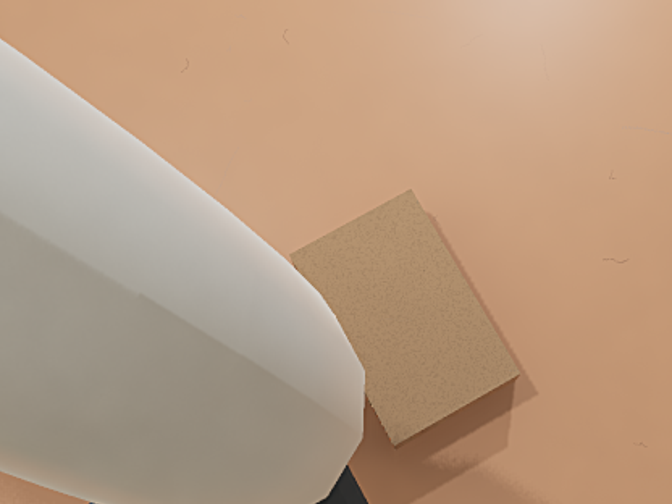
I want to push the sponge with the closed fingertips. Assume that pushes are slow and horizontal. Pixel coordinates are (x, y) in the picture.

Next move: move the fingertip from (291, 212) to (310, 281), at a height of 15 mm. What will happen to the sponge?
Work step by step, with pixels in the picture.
In the picture, it goes mostly down.
The center of mass is at (403, 318).
The push's line passes left of the center of mass.
Pushing down, left of the center of mass, turns it counterclockwise.
Answer: It slides, and turns counterclockwise by about 10° (seen from above).
